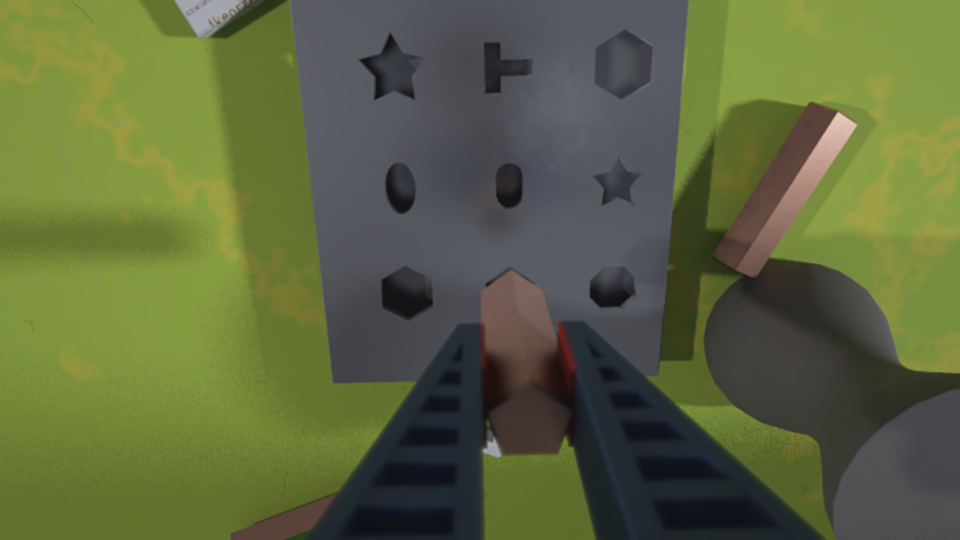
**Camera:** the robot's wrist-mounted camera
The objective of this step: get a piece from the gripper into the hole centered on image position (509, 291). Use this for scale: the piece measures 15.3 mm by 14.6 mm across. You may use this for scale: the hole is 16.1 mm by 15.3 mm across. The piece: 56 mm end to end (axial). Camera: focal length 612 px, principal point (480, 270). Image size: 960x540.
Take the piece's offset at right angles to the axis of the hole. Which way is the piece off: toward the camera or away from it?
Toward the camera, 13.7 mm.

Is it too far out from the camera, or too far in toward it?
Too far in toward the camera, 13.7 mm.
